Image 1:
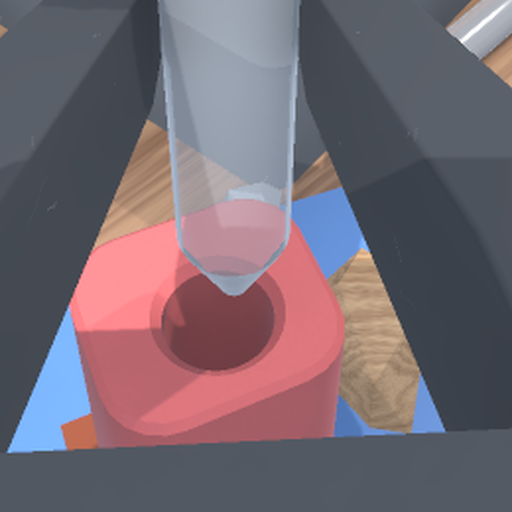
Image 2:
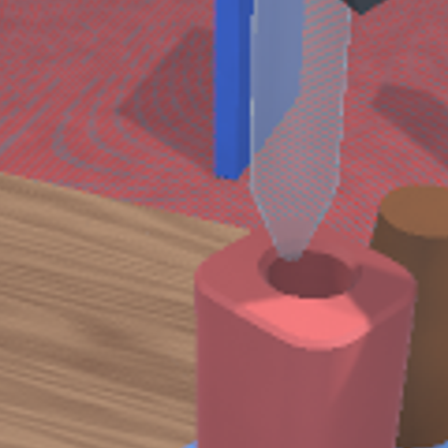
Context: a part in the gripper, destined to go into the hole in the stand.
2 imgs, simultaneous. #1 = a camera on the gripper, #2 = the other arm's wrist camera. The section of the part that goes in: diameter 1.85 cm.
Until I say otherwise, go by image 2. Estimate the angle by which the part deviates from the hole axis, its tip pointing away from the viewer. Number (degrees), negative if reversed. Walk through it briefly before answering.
If it were straight, the part would be seen about 57° from end-on
It's seen about 57° from end-on
Its back end leans 57 - 57 = 0°
=> 0
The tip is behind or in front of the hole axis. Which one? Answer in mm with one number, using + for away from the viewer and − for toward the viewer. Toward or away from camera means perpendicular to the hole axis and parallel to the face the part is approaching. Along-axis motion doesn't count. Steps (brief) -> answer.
Image 2: tip at x=289, y=254, hole at x=310, y=268
Image 1: tip at x=234, y=284, hole at x=218, y=313
Let g be the gap along the axis, d the offset away from image 2's camera, and s the offset to the right in image 2
s ≈ -4.7 mm
In image 2 it looks 2.6 mm out along the axis: 0.83 g + 0.55 d + 0.01 s = 2.6
In image 1 it looks 3.0 mm across the axis (right is positive): 0.85 d - 0.52 s = 3.0
Solving: g = 2.8 mm, d = 0.7 mm
=> 0.7
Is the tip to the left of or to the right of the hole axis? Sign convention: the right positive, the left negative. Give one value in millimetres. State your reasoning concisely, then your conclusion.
Tip at x=289, y=254, hole at x=310, y=268
Gap along the axis ≈ 2.8 mm
Pushed straight in, it lands at x=289, y=265
Its miss has a component of 21.4 px to the left
Scale that way ≈ 4.51 px/mm
Offset = 21.4 / 4.51 = 4.7 mm
=> -4.7
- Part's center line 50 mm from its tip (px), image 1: x=231, y=88
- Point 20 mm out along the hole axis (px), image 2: x=315, y=186
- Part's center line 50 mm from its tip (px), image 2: x=301, y=27
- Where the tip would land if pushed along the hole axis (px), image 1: x=234, y=292
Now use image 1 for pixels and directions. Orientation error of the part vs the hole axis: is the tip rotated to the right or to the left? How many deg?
0 deg
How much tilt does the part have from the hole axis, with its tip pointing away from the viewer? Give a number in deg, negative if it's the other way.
0
